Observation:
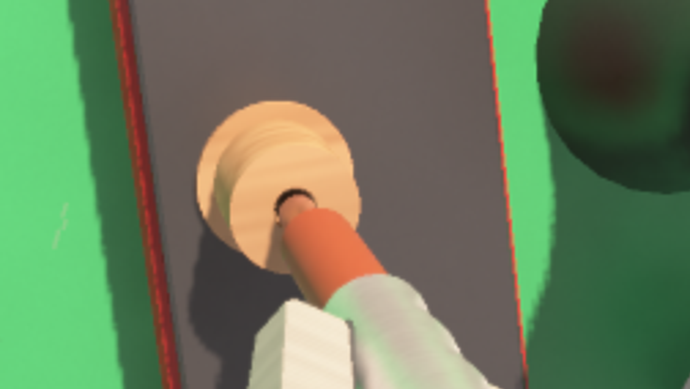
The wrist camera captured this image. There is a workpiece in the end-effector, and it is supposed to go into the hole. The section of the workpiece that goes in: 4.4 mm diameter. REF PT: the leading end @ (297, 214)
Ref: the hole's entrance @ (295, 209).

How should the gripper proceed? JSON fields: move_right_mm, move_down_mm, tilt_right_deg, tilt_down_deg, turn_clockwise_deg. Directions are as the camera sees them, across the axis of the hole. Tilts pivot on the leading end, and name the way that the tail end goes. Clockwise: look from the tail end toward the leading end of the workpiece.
{"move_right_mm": 0.1, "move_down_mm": 0.0, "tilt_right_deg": 0, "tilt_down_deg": 0, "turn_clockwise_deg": 0}
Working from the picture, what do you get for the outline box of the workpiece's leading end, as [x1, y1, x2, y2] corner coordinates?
[278, 194, 317, 233]
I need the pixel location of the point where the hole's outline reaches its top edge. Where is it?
(295, 189)
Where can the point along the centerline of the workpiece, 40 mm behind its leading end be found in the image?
(390, 353)
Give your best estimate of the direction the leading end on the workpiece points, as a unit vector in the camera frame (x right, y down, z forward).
[-0.19, -0.13, 0.97]
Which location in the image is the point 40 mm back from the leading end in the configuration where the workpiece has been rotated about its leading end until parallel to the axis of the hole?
(390, 353)
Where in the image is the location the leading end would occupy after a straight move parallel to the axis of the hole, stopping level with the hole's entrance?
(294, 209)
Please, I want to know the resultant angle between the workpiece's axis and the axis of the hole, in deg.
0 degrees
